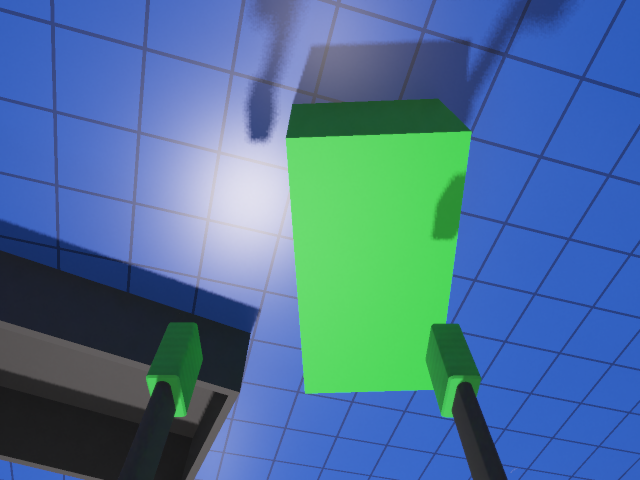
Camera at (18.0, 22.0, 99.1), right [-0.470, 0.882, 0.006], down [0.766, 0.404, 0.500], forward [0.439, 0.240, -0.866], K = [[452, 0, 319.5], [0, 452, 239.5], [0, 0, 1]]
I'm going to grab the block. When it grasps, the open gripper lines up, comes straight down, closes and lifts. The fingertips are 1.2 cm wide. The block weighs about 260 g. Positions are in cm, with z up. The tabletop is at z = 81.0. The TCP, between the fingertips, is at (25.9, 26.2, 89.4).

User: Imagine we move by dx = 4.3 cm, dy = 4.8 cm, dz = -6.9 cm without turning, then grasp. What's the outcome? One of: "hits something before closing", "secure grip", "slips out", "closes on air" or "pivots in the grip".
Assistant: secure grip
